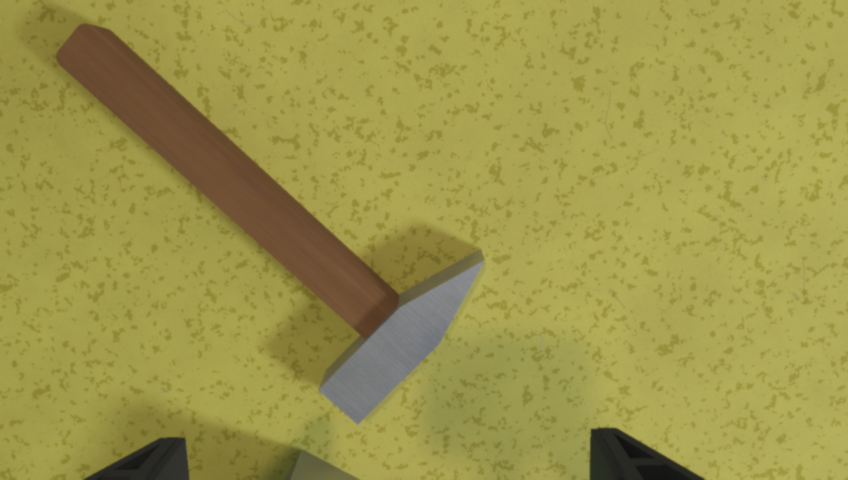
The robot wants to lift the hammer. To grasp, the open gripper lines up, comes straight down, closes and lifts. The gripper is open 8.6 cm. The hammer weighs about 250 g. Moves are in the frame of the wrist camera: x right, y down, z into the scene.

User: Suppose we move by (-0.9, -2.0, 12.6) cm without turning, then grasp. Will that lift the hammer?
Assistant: Yes.

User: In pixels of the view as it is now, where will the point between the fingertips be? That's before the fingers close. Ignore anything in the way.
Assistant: (383, 313)

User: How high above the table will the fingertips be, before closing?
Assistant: 0.7 cm

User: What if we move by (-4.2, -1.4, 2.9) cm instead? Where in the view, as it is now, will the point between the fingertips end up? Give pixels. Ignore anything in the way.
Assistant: (230, 376)

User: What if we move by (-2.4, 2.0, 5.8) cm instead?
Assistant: (318, 470)

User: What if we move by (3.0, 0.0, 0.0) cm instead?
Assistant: (527, 468)

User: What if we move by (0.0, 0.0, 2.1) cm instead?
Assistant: (393, 439)
